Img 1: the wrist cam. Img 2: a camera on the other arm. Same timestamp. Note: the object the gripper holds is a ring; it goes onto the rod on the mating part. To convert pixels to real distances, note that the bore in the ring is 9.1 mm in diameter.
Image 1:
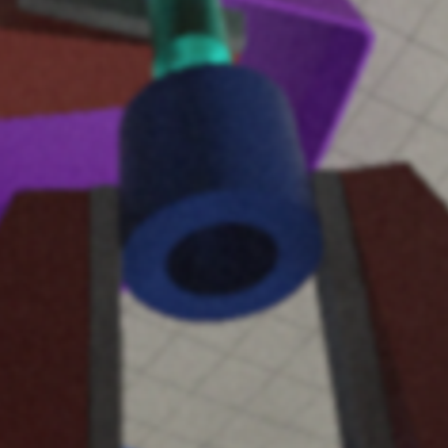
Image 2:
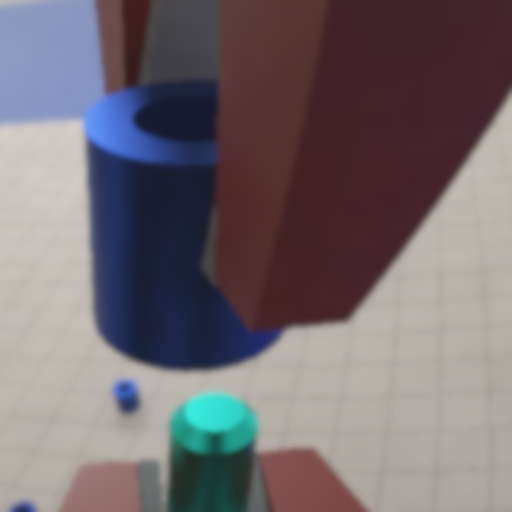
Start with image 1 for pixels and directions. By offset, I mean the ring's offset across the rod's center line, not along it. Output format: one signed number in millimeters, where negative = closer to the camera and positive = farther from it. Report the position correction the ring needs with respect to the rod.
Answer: 2.6
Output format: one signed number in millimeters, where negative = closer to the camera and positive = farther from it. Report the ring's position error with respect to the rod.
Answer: -2.6
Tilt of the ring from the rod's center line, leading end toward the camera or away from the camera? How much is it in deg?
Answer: 0 degrees
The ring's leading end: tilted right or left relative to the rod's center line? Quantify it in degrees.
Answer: 0 degrees
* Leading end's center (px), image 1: (204, 128)
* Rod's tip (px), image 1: (193, 76)
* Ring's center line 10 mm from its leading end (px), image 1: (214, 199)
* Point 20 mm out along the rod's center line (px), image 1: (211, 206)
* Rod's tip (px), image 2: (215, 411)
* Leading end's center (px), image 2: (191, 313)
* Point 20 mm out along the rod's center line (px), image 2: (224, 223)
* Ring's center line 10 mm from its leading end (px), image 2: (193, 207)
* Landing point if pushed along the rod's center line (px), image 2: (187, 417)
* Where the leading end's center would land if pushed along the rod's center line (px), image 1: (193, 55)
